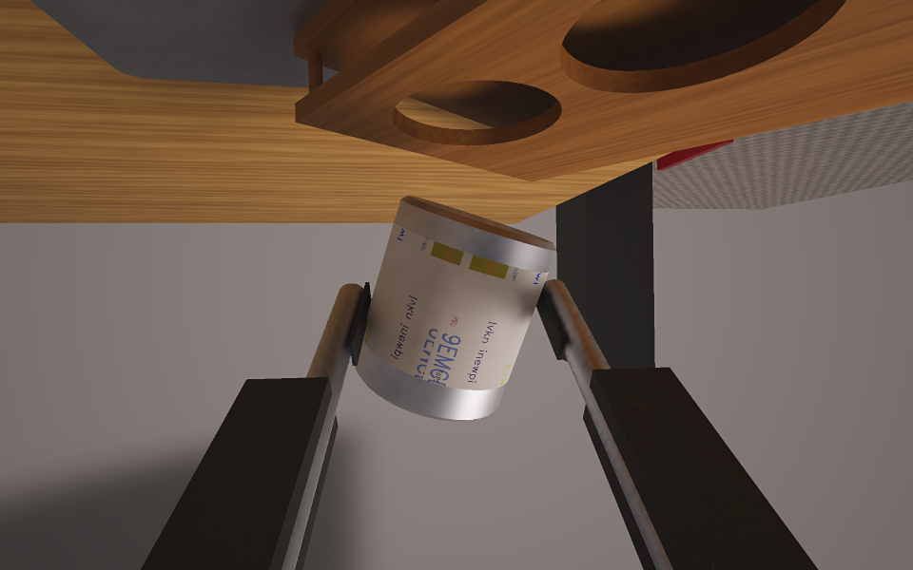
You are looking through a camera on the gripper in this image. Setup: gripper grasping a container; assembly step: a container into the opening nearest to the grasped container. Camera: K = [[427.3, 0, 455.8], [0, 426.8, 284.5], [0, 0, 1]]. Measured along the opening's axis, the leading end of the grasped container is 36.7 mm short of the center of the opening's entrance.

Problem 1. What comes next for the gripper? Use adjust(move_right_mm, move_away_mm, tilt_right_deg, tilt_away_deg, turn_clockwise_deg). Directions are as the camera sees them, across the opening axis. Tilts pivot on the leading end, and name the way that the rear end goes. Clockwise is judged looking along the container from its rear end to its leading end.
adjust(-0.9, 3.9, 20, -10, 0)
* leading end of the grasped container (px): (480, 218)
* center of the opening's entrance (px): (475, 119)
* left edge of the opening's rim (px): (393, 122)
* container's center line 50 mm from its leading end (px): (438, 345)
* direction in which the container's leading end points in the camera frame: [0.31, -0.93, -0.19]
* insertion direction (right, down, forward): [-0.02, -1.00, -0.01]
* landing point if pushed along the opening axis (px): (478, 115)
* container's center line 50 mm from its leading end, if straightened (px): (483, 358)
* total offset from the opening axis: 4.1 mm
